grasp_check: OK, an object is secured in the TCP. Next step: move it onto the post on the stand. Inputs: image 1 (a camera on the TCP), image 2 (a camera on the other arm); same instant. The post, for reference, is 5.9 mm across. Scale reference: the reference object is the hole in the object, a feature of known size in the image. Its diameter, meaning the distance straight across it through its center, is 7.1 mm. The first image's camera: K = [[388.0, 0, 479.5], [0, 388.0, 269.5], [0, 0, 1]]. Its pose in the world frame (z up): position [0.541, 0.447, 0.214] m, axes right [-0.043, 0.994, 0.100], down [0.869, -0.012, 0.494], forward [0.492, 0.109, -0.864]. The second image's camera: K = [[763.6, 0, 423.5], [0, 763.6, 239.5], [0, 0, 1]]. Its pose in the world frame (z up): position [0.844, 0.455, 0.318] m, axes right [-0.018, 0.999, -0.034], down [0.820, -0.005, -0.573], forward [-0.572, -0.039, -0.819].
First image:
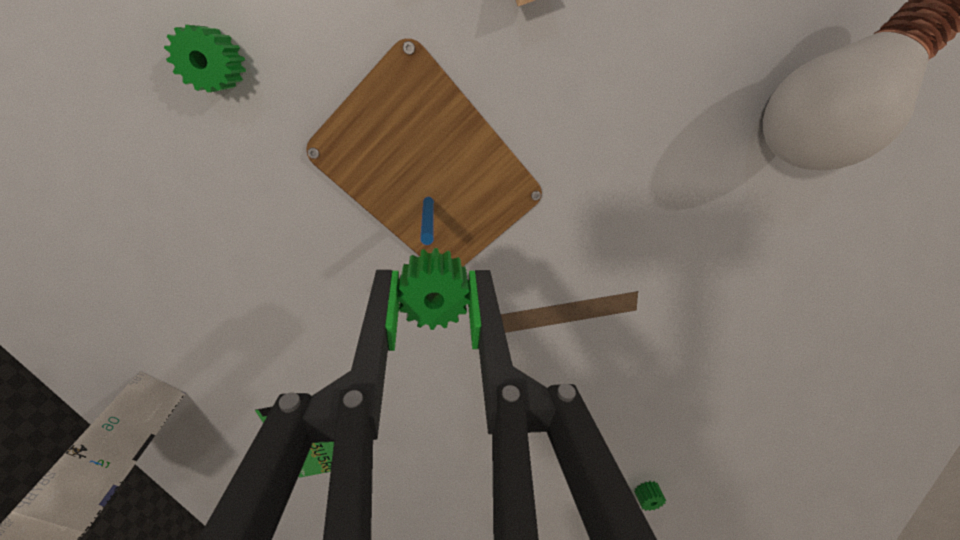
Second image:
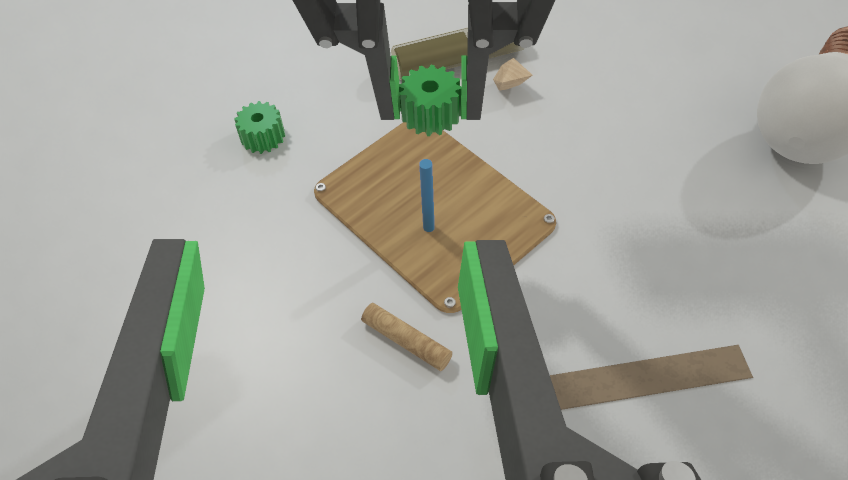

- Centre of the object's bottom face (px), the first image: (434, 277)
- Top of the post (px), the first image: (426, 239)
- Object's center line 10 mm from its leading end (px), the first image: (434, 291)
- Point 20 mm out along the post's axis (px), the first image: (426, 260)
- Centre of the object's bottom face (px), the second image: (431, 113)
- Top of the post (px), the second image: (425, 163)
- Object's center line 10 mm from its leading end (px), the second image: (430, 96)
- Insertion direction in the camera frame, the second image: [0.03, 0.57, 0.82]
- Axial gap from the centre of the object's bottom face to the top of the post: 32.8 mm
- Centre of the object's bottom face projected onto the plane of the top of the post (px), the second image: (432, 165)
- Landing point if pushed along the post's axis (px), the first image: (434, 240)
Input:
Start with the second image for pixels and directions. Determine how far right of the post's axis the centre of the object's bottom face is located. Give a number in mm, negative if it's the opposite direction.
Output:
3.3
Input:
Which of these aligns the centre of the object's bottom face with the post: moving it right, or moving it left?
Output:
Left
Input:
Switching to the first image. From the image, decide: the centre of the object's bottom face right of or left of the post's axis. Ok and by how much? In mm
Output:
3.3 mm right
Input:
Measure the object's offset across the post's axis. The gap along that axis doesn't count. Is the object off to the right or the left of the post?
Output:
It's off to the right.
